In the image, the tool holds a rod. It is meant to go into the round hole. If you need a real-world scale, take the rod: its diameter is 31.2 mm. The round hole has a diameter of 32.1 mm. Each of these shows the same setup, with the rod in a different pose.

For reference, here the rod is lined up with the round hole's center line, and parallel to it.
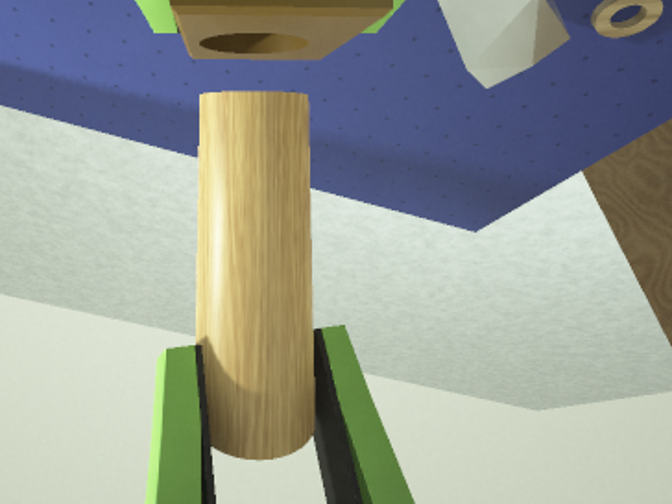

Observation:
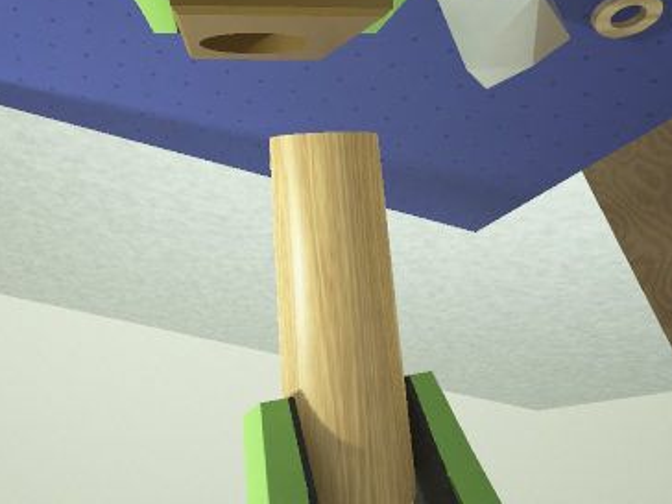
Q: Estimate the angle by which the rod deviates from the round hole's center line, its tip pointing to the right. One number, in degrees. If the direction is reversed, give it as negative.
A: -3
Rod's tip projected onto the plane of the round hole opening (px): (320, 47)

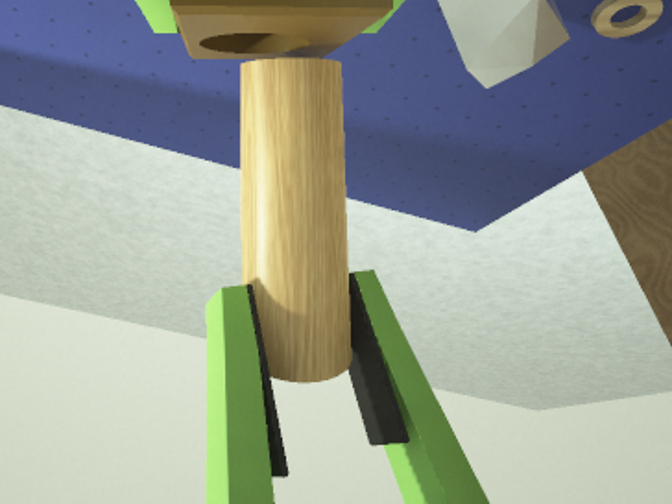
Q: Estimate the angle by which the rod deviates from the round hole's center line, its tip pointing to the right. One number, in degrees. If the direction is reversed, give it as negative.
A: 0
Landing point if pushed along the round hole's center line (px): (290, 50)

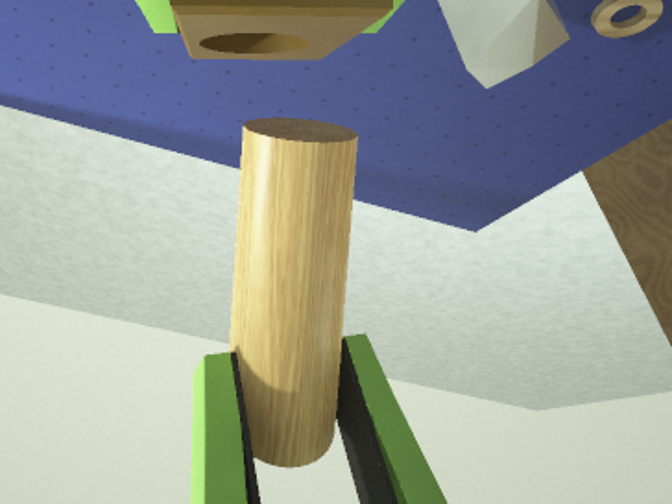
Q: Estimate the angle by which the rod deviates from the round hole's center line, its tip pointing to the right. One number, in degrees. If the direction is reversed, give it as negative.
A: 4
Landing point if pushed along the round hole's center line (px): (298, 42)

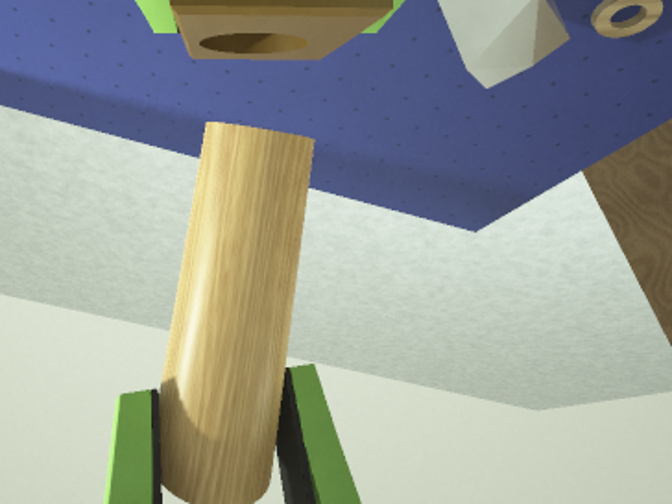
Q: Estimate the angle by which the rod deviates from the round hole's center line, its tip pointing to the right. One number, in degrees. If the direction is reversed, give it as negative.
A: 9
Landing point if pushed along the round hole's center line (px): (259, 45)
